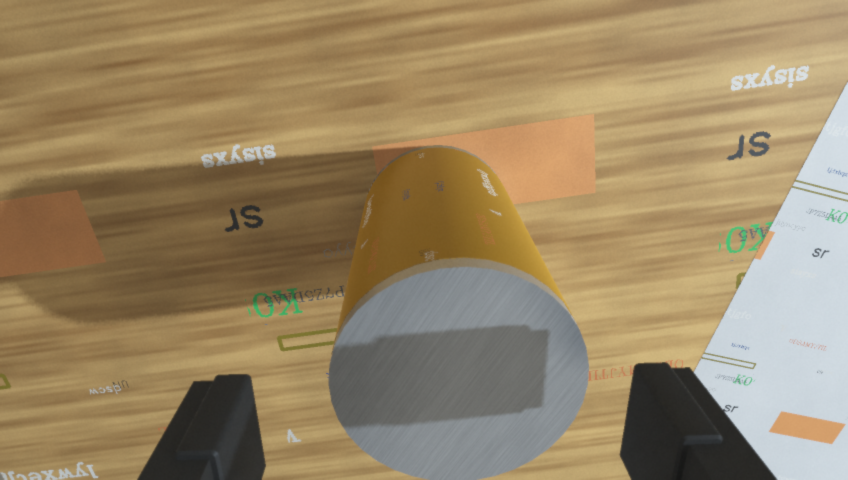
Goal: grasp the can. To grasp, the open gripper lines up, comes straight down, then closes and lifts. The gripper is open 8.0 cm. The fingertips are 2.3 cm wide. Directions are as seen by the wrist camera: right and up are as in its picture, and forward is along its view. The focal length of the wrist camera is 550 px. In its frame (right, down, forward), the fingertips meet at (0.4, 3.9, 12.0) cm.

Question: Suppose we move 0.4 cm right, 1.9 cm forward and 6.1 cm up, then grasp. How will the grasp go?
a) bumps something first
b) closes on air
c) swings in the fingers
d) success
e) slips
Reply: b

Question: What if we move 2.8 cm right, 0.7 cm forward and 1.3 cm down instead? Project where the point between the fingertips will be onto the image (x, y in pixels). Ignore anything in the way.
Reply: (564, 463)

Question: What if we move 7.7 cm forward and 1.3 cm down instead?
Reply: (435, 383)

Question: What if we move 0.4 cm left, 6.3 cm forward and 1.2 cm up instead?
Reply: (425, 318)

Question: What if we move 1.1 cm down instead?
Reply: (443, 468)
